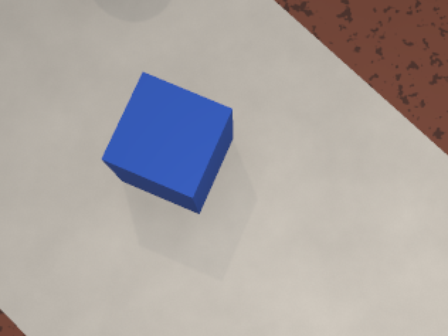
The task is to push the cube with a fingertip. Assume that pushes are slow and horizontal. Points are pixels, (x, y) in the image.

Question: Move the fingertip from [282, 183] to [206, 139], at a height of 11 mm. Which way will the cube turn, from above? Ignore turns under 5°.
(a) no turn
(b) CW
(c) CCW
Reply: c
